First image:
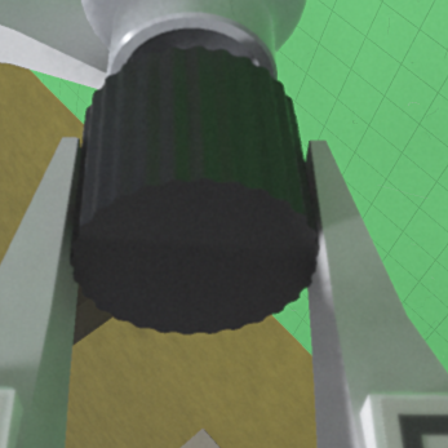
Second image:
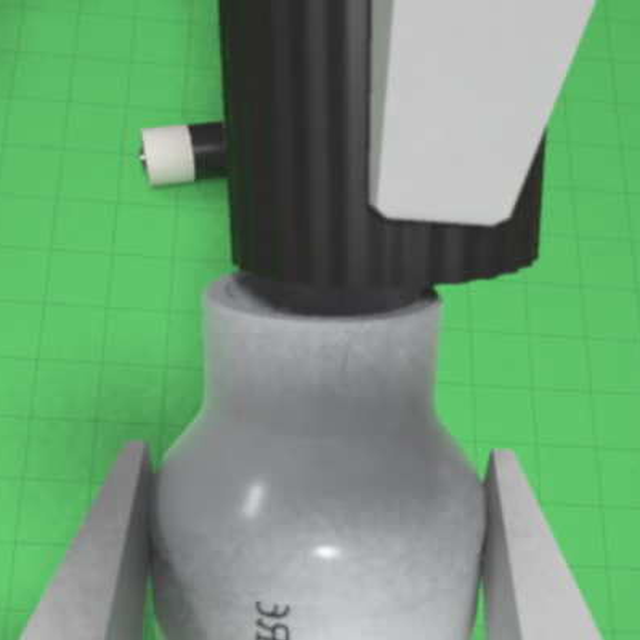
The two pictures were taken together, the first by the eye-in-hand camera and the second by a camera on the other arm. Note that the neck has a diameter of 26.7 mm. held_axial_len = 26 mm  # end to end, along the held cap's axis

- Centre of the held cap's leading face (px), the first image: (190, 131)
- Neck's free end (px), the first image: (192, 83)
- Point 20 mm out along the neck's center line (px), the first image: (190, 179)
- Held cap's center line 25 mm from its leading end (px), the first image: (195, 256)
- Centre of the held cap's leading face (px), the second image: (383, 254)
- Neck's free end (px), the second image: (322, 289)
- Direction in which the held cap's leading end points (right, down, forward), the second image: [0.02, 0.92, 0.38]
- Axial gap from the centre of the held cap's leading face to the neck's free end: 4 mm
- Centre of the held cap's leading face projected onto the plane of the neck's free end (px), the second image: (381, 287)
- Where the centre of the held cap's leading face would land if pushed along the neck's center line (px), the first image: (190, 115)
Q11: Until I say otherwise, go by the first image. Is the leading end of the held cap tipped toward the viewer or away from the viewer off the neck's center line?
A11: Away
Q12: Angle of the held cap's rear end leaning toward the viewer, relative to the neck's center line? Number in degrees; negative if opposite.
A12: 2.0
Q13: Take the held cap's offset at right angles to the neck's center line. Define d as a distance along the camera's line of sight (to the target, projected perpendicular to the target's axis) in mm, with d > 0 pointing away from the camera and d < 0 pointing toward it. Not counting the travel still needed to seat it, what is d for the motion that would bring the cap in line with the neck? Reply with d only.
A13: -7
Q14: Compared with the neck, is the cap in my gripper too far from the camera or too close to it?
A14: It's too far from the camera.
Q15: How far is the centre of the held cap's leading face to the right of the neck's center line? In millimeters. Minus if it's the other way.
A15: 0
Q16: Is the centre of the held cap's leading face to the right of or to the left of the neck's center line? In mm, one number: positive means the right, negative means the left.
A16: 0
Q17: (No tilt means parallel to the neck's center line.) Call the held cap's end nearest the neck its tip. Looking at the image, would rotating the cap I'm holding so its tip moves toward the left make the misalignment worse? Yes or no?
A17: Yes
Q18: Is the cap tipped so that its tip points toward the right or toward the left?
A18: Its tip points toward the left.
